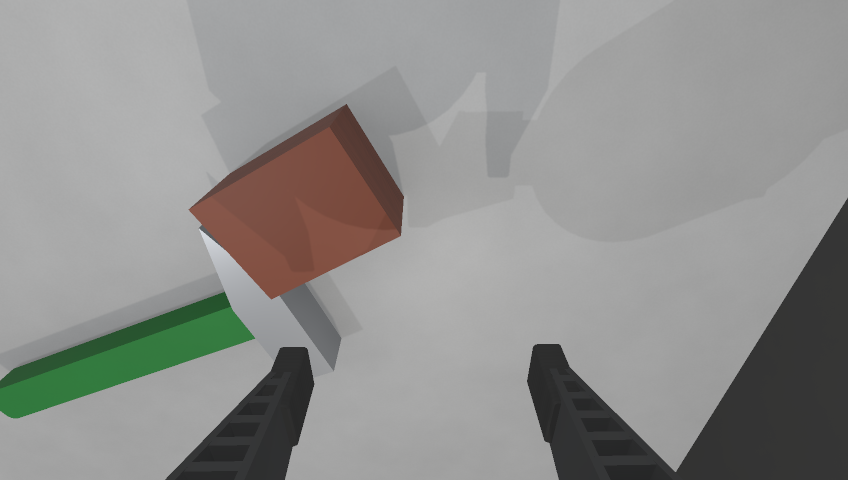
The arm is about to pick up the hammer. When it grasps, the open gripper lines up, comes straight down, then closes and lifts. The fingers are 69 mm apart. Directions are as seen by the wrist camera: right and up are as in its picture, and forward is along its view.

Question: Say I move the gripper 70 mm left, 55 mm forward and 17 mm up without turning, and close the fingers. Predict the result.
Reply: It's held firmly, and lifts cleanly.

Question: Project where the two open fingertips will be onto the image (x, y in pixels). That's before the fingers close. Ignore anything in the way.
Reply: [190, 290] and [343, 288]

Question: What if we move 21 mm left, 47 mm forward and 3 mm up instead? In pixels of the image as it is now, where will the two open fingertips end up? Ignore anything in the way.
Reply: [293, 324] and [453, 322]

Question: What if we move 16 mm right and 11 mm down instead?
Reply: [363, 401] and [581, 398]

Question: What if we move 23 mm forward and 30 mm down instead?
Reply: [328, 427] and [513, 424]

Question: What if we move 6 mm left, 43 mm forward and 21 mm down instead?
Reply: [326, 383] and [489, 381]

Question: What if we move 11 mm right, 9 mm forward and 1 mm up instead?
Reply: [352, 354] and [556, 352]
